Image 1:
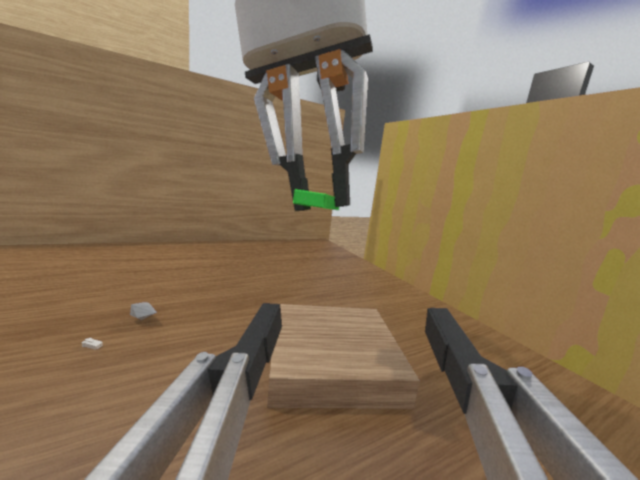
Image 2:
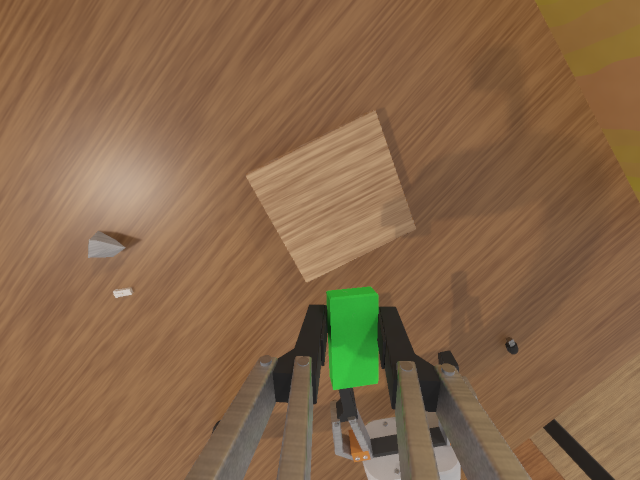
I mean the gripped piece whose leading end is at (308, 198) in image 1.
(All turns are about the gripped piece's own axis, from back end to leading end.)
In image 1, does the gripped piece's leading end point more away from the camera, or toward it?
Toward
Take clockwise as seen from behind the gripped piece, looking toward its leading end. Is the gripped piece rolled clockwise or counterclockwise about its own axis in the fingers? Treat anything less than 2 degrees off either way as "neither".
Counterclockwise
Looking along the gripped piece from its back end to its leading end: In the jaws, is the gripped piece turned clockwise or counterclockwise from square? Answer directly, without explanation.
Counterclockwise
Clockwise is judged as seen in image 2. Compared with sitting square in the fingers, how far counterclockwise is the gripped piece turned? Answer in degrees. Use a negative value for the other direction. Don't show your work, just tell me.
14
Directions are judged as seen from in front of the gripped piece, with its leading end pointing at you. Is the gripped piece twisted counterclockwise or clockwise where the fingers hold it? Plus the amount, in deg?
14 degrees clockwise
